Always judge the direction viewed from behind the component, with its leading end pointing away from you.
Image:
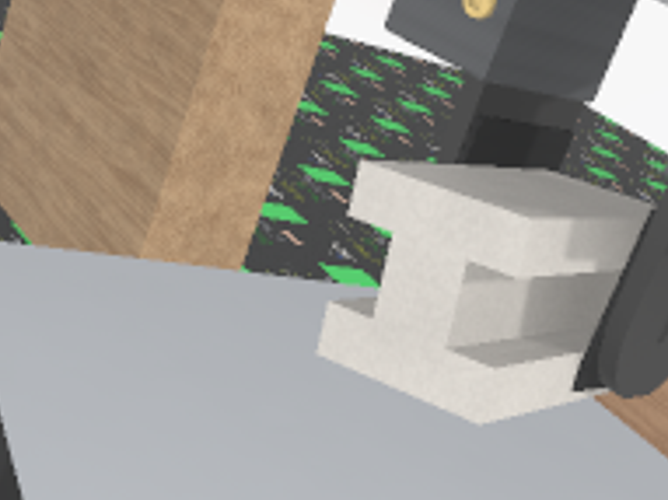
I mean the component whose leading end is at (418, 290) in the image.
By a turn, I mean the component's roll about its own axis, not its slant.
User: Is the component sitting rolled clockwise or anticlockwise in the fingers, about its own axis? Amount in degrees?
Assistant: Clockwise, 9°
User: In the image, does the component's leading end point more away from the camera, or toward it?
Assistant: Toward
